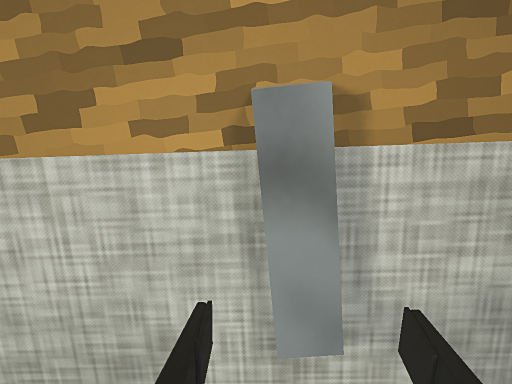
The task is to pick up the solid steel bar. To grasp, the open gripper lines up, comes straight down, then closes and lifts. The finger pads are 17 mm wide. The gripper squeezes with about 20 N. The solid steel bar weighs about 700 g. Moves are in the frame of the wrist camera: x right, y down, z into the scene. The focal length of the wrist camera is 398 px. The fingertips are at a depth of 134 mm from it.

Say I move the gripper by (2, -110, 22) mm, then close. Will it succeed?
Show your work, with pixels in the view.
Open fingertips: (224, 25) and (386, 27)
Their height above the table: 11 mm
Way in: clear.
Between the pads: nothing. They close 12 mm to the side of it.
Answer: No.

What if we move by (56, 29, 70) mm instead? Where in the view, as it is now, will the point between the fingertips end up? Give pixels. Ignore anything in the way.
(397, 335)

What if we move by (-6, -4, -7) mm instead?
(288, 321)

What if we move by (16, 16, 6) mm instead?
(350, 364)

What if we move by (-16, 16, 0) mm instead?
(259, 374)
